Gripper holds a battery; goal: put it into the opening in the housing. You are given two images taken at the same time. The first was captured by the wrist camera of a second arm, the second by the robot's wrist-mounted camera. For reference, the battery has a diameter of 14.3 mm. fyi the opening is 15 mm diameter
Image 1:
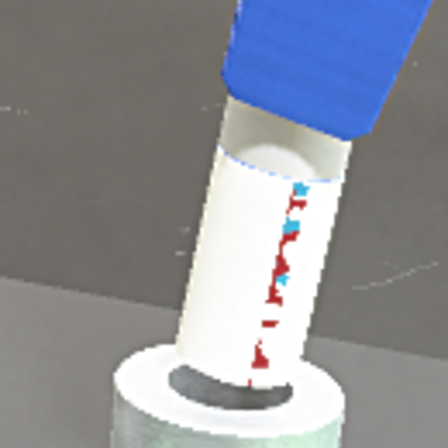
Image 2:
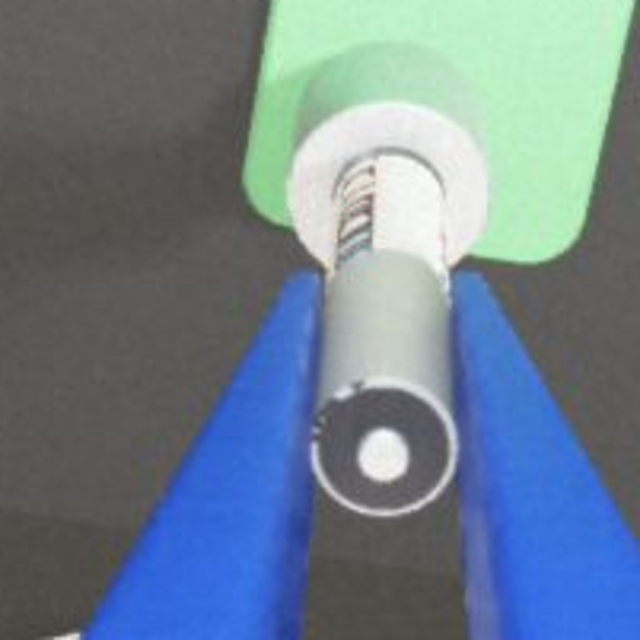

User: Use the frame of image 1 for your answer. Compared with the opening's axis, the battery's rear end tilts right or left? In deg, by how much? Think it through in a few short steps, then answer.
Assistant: Leading end at (235, 363)
20 mm back along its center line: (273, 195)
If it were straight, that would be at (253, 192)
The difference has a component of 20.3 px right
At about 8.96 px/mm, that's 20.3 / 8.96 = 2.3 mm
Its rear end leans asin(2.3 / 20) = 7° that way, so its leading end points left
Final answer: right, 7°
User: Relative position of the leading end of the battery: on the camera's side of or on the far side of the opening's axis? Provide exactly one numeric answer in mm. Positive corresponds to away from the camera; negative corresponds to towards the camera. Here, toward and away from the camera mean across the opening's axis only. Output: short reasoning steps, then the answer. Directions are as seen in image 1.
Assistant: Image 1: leading end at (235, 363), opening at (230, 385)
Image 2: leading end at (389, 207), opening at (388, 197)
Let g be the gap along the axis, d the offset away from image 1's camera, and s the offset to the right in image 1
s ≈ 0.3 mm
In image 1 it looks 2.6 mm out along the axis: 0.93 g + 0.37 d = 2.6
In image 2 it looks 0.1 mm across the axis (right is positive): -1.0 d - 0.02 s = 0.1
Solving: g = 2.8 mm, d = -0.1 mm
Final answer: -0.1
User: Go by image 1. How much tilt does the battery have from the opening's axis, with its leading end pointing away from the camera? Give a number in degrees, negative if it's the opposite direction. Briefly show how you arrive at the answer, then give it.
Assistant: If it were straight, the battery would be seen about 69° from end-on
It's seen about 69° from end-on
Its rear end leans 69 - 69 = 0°
Final answer: 0
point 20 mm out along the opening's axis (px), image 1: (247, 216)
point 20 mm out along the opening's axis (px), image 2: (388, 292)
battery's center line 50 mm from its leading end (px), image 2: (383, 449)
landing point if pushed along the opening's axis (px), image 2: (389, 195)
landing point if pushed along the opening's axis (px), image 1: (233, 385)
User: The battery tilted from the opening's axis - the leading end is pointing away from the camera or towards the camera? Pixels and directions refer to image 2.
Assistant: away
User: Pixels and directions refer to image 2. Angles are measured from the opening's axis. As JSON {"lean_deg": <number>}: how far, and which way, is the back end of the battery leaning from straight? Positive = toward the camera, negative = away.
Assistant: {"lean_deg": 7}
